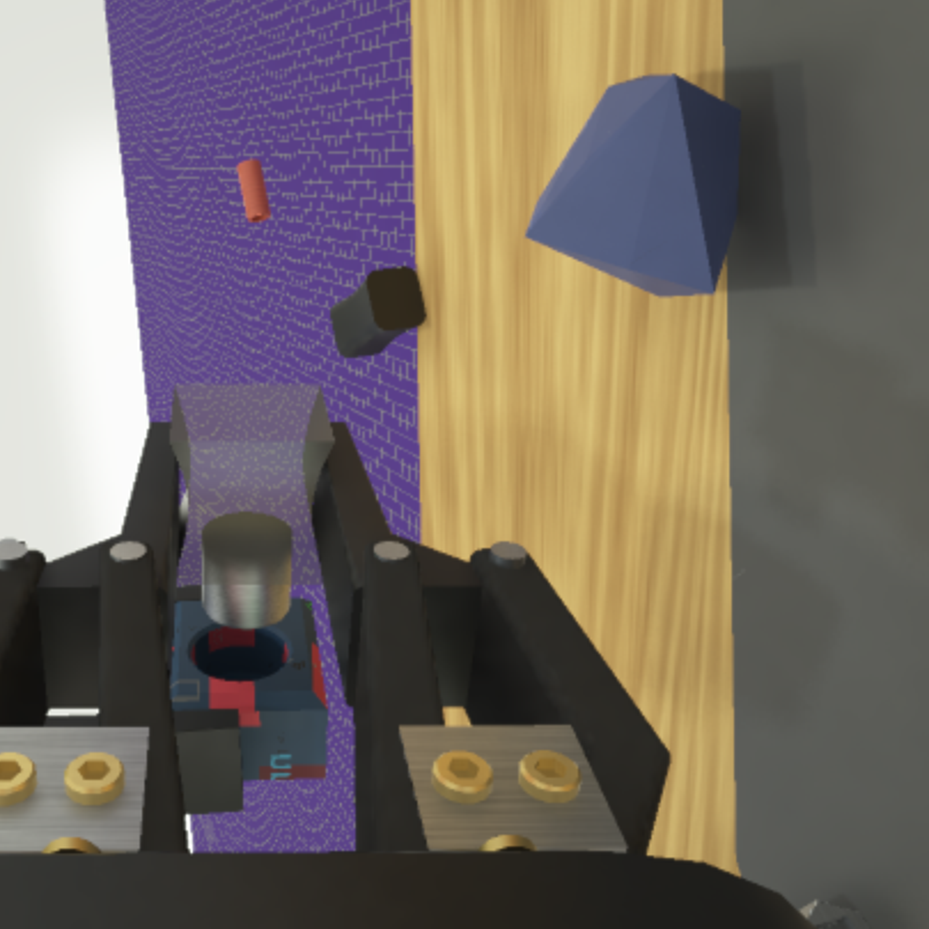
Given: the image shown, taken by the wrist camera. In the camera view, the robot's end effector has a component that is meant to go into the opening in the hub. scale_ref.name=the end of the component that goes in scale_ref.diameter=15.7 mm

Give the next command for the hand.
Shift the component 1.3 mm left and 1.7 mm farther from the camera. Then slide it straight in.
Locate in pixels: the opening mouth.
(239, 649)
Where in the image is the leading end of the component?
(246, 605)
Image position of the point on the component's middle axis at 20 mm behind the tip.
(247, 506)
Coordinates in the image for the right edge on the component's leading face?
(287, 605)
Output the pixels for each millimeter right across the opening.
5.4
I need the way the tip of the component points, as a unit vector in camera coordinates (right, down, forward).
[-0.01, 0.89, 0.46]
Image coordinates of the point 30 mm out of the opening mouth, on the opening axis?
(236, 506)
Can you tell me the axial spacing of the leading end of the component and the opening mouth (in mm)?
10.8
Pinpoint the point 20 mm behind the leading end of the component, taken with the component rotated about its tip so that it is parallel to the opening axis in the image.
(244, 507)
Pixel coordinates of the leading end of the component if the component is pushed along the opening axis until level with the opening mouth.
(247, 654)
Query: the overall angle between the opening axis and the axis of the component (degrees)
2
